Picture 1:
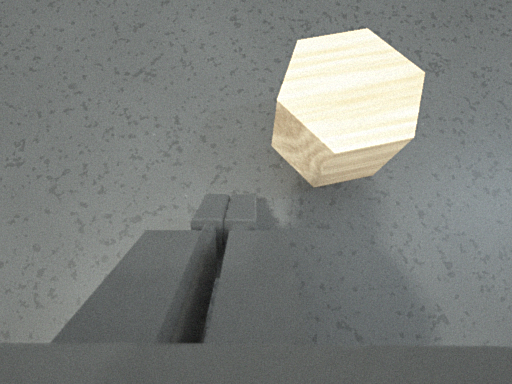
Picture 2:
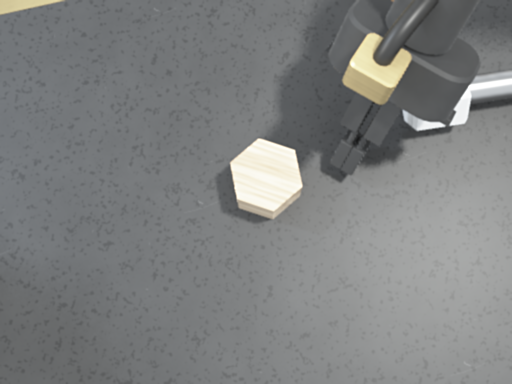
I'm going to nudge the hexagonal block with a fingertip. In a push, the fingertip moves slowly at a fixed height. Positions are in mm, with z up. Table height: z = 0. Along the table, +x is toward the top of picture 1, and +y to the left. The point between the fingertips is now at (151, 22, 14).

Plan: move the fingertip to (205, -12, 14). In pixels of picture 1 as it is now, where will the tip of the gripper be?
(305, 108)

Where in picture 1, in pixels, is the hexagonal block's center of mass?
(338, 113)

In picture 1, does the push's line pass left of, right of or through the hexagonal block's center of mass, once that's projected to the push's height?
Left of it

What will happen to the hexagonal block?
It slides, and turns clockwise by about 35° (seen from above).

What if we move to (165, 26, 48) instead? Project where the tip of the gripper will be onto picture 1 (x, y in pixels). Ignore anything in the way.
(211, 154)
